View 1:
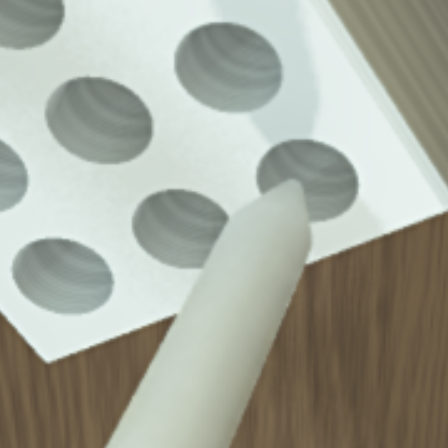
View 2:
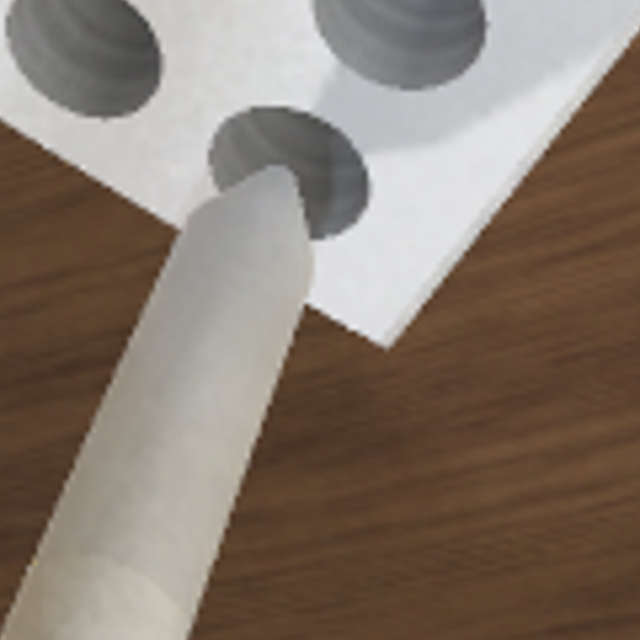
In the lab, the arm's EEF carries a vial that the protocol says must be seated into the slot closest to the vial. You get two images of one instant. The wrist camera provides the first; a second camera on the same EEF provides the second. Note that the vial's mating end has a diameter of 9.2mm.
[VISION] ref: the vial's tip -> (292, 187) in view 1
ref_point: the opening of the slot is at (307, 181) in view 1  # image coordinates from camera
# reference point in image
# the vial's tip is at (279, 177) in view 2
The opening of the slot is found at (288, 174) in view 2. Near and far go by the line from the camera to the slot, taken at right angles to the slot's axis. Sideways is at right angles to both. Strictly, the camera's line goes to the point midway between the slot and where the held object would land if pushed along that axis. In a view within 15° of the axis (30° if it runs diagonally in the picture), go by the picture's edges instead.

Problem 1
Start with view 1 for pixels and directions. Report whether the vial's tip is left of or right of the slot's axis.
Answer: Left
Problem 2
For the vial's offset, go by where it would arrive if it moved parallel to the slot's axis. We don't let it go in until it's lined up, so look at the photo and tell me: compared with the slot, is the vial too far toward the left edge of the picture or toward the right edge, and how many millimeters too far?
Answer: Toward the left edge, 1.2 mm
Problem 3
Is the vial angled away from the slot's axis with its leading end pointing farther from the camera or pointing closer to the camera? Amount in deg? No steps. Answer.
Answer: 0°
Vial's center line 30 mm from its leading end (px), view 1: (190, 403)
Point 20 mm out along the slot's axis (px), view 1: (248, 309)
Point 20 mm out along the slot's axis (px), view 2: (210, 365)
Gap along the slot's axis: 2.0 mm
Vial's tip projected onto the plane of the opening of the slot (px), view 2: (286, 160)
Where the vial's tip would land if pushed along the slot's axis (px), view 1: (297, 176)
